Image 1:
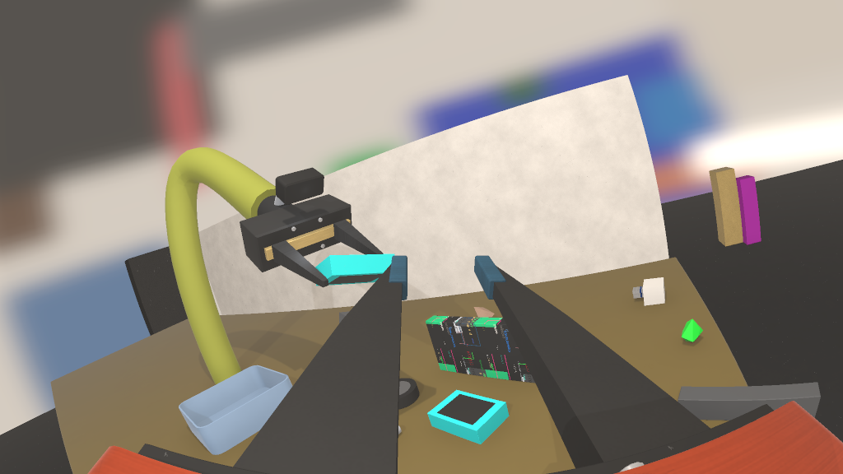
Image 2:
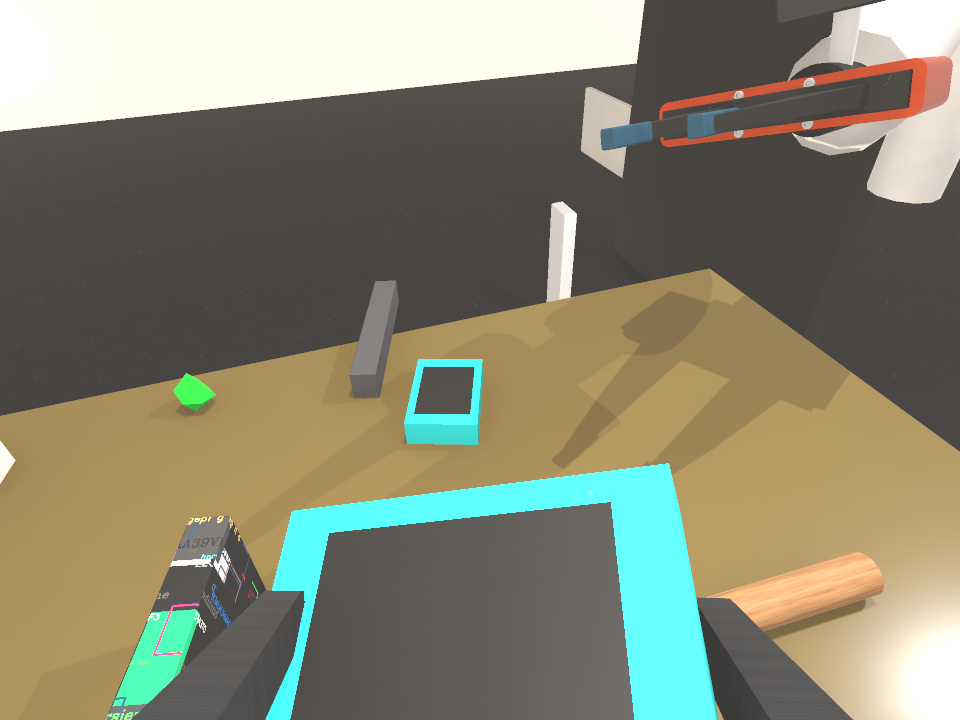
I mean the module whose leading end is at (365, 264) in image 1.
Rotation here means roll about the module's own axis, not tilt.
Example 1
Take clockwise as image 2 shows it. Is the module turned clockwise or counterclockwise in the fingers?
Counterclockwise

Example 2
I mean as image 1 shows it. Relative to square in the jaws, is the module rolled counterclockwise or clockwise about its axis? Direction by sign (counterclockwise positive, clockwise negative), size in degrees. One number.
-19

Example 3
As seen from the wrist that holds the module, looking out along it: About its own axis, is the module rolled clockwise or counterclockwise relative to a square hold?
Counterclockwise

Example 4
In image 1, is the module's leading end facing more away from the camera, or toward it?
Toward

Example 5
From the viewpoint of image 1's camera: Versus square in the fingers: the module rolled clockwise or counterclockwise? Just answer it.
Clockwise
